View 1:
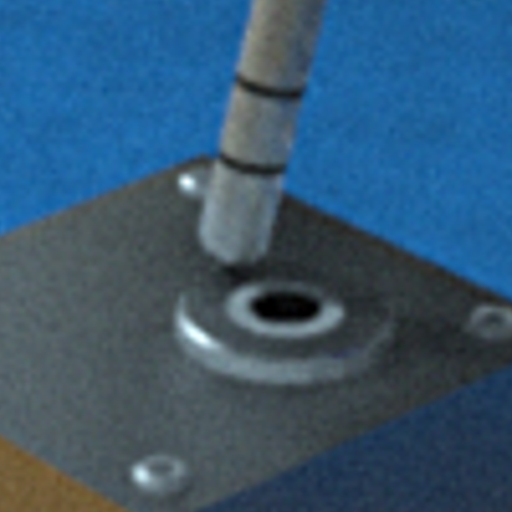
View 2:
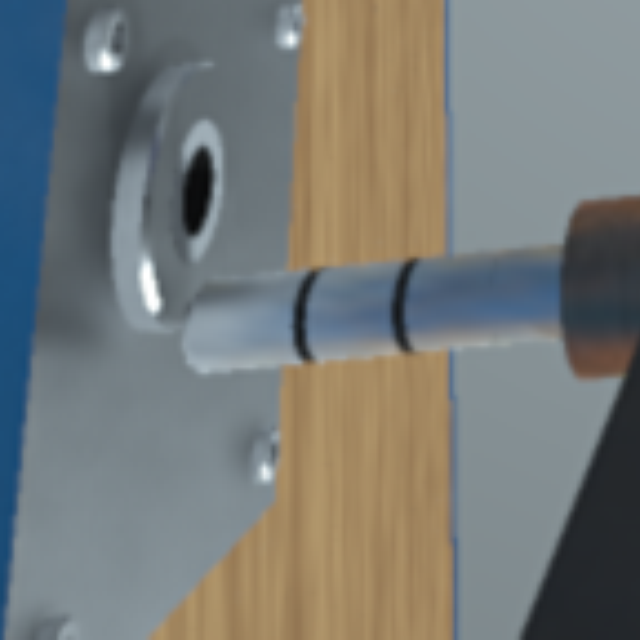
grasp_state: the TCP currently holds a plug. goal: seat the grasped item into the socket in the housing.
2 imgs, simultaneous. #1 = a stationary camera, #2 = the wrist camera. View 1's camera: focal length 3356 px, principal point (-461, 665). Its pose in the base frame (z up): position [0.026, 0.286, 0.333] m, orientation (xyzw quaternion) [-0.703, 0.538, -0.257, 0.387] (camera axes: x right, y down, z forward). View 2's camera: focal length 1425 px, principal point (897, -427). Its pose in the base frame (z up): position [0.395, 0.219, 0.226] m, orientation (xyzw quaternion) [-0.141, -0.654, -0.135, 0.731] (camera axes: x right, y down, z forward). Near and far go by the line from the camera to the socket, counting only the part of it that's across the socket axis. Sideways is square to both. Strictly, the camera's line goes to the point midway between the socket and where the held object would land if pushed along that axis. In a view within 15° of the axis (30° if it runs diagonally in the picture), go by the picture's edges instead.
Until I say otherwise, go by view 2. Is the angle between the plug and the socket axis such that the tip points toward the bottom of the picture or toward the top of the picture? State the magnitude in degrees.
1° down
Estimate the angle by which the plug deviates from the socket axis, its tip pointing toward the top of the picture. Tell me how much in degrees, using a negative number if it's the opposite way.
-1
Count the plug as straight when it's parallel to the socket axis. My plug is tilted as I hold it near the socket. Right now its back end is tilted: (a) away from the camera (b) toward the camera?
b
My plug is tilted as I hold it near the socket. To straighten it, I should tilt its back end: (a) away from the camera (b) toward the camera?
a
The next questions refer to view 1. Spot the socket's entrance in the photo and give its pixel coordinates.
(284, 308)
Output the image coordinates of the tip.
(229, 251)
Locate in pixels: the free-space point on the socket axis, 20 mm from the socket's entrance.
(300, 109)
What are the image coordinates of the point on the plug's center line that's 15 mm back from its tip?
(266, 101)
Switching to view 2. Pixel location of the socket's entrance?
(197, 191)
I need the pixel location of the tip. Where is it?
(197, 326)
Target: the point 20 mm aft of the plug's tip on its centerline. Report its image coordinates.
(454, 300)
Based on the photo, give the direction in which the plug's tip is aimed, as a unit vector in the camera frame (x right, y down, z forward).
[-0.99, 0.12, 0.05]
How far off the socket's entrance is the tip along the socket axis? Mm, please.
1 mm
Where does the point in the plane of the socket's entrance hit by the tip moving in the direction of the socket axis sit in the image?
(178, 327)
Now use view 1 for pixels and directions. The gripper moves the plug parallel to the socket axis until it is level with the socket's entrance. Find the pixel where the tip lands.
(229, 265)
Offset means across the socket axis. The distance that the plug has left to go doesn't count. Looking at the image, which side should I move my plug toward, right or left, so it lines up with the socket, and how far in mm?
Right, 5 mm
